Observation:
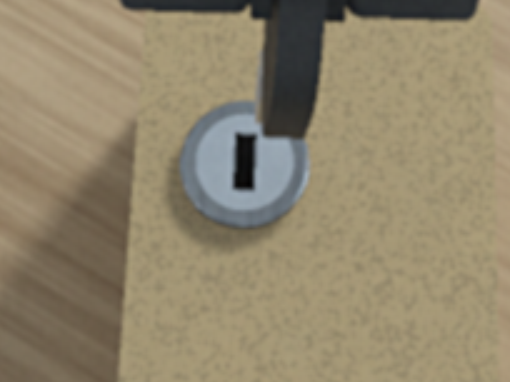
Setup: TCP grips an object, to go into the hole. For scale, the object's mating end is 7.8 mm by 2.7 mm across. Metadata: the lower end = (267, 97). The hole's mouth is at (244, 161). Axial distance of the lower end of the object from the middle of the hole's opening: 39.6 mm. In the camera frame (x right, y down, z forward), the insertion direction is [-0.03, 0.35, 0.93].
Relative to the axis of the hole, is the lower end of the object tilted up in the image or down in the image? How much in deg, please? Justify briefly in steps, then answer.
Lower end at (267, 97)
30 mm back along its center line: (286, 11)
If it were straight, that would be at (263, 11)
The difference has a component of 0.4 px up in the image
At about 10.04 px/mm, that's 0.4 / 10.04 = 0.0 mm
Its tail end leans asin(0.0 / 30) = 0° that way
Answer: 0°

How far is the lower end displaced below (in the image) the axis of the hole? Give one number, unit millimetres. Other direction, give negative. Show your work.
Lower end at (267, 97), hole at (244, 161)
Gap along the axis ≈ 39.6 mm
Pushed straight in, it lands at (269, 173)
Its miss has a component of 12.1 px down in the image
Scale that way ≈ 7.0 px/mm
Offset = 12.1 / 7.0 = 1.7 mm
Answer: 1.7

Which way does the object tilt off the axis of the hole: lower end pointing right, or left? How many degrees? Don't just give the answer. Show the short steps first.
Lower end at (267, 97)
30 mm back along its center line: (286, 11)
If it were straight, that would be at (263, 11)
The difference has a component of 22.9 px right
At about 10.64 px/mm, that's 22.9 / 10.64 = 2.2 mm
Its tail end leans asin(2.2 / 30) = 4° that way, so its lower end points left
Answer: Left, 4°

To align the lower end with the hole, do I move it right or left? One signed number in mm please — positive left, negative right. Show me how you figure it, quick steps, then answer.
Lower end at (267, 97), hole at (244, 161)
Gap along the axis ≈ 39.6 mm
Pushed straight in, it lands at (269, 173)
Its miss has a component of 25.4 px right
Scale that way ≈ 7.12 px/mm
Offset = 25.4 / 7.12 = 3.6 mm
Answer: 3.6
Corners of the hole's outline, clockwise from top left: (235, 132), (257, 133), (254, 190), (232, 190)
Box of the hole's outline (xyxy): [232, 132, 257, 190]
